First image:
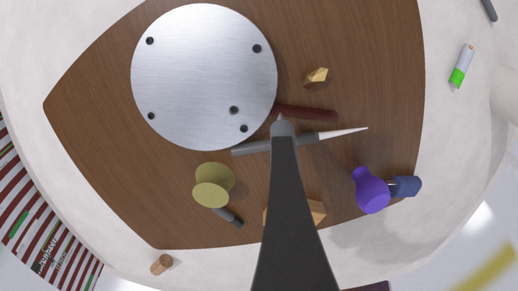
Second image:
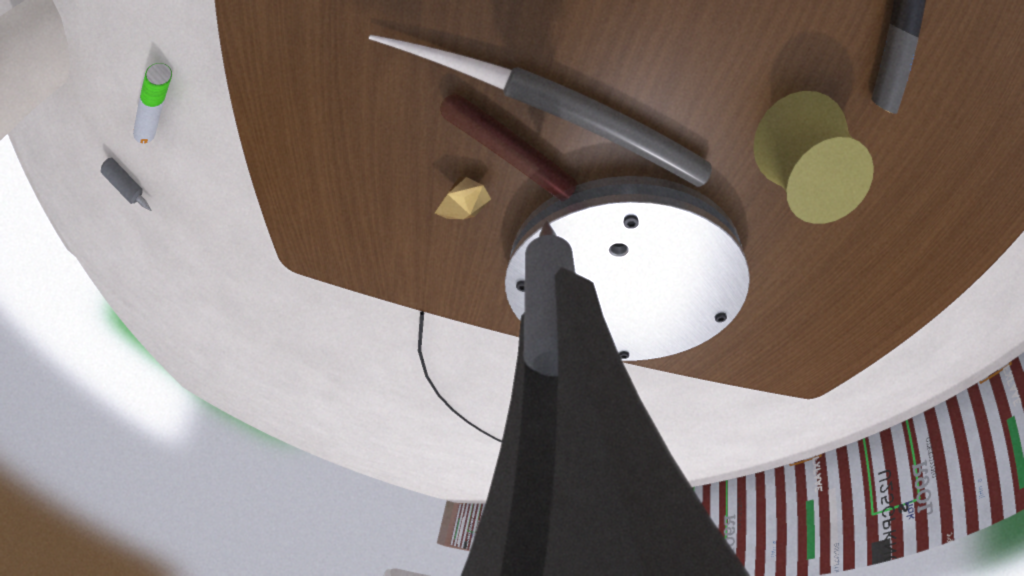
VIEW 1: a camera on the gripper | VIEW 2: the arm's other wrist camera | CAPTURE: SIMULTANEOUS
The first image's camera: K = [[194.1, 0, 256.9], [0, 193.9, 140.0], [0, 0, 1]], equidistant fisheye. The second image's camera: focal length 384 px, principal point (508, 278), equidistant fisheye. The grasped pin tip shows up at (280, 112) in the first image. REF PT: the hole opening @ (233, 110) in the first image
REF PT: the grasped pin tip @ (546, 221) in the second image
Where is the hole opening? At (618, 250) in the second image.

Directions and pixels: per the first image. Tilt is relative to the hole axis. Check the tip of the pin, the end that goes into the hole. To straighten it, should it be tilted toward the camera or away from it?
Away from it
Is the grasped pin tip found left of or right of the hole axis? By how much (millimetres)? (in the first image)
30.5 mm right
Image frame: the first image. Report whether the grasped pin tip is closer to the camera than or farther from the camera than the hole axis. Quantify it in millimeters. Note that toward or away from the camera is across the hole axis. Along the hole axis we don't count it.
1.7 mm closer
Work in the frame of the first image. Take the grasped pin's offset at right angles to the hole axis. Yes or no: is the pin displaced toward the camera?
Yes
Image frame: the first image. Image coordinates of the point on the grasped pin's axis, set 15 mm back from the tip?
(281, 127)
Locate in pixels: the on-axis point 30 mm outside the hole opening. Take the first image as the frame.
(227, 131)
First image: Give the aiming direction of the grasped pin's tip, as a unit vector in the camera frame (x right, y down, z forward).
[0.04, -0.67, 0.74]
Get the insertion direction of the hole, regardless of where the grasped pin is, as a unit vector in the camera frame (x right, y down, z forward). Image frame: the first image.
[0.00, -0.51, 0.86]
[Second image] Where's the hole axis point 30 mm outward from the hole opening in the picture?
(619, 318)
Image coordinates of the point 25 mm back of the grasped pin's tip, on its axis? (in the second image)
(550, 272)
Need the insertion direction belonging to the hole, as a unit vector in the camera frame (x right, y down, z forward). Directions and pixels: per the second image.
[0.17, -0.76, 0.63]
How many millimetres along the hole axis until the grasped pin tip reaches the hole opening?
6.1 mm
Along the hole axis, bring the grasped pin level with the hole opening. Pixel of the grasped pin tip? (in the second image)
(548, 209)
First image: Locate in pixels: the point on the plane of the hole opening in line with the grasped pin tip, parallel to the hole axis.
(279, 109)
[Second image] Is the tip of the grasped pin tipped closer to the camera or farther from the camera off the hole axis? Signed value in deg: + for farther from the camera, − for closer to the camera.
8
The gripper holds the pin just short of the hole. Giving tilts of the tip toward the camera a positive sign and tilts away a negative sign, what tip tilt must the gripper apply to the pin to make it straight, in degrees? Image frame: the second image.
+8°
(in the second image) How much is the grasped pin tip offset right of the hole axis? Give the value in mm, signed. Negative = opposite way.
-25.2
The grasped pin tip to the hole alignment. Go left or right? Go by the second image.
Right
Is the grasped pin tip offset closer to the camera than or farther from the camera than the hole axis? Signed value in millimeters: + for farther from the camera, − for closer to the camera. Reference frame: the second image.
-17.3
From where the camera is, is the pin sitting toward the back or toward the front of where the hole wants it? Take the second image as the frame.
front
